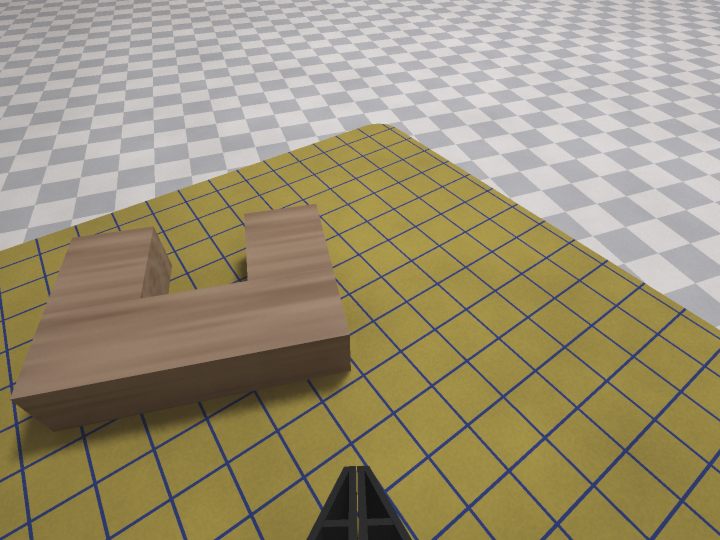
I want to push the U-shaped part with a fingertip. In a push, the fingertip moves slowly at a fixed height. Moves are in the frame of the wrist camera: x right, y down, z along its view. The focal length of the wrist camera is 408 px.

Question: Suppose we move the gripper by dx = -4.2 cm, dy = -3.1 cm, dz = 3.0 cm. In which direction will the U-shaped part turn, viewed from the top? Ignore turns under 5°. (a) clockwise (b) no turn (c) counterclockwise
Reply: b
